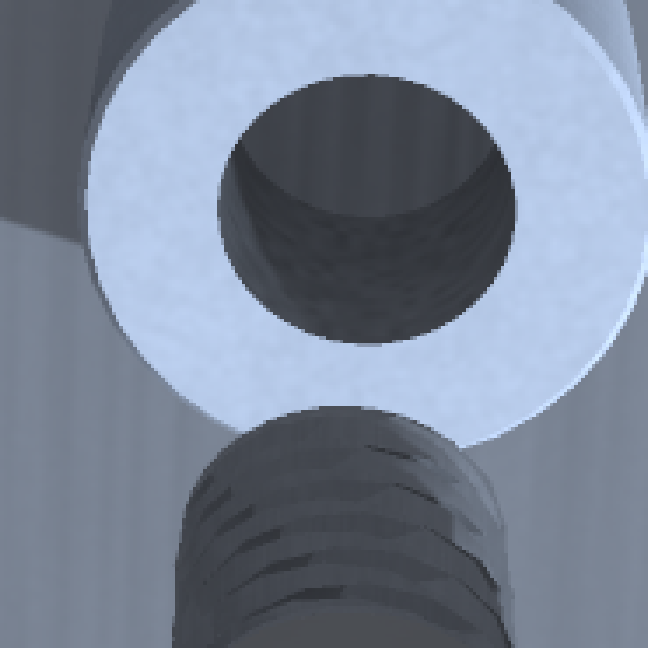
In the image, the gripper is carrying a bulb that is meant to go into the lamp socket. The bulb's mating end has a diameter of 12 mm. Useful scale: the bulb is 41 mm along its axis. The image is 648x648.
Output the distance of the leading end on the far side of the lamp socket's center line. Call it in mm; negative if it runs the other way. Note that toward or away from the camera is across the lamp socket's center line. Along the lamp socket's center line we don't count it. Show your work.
Leading end at (340, 534), lamp socket at (366, 211)
Gap along the axis ≈ 25.5 mm
Pushed straight in, it lands at (347, 210)
Its miss has a component of 0.4 px toward the camera
Scale that way ≈ 21.2 px/mm
Offset = 0.4 / 21.2 = 0.0 mm
Final answer: 0.0
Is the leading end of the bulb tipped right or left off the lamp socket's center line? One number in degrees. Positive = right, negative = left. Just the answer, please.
-2
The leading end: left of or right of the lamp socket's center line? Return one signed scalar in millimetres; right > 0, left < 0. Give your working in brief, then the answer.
Leading end at (340, 534), lamp socket at (366, 211)
Gap along the axis ≈ 25.5 mm
Pushed straight in, it lands at (347, 210)
Its miss has a component of 19.3 px left
Scale that way ≈ 23.44 px/mm
Offset = 19.3 / 23.44 = 0.8 mm
Final answer: -0.8
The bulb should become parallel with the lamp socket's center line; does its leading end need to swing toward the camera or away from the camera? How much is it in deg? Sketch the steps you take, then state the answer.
If it were straight, the bulb would be seen about 32° from end-on
It's seen about 37° from end-on
Its rear end leans 37 - 32 = 5° away from the camera, so its leading end points toward the camera
Final answer: Away, 5°
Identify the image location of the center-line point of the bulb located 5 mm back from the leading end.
(343, 624)
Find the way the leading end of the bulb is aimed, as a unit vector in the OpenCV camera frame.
[0.00, -0.38, 0.92]
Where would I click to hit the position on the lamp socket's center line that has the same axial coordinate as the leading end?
(363, 535)
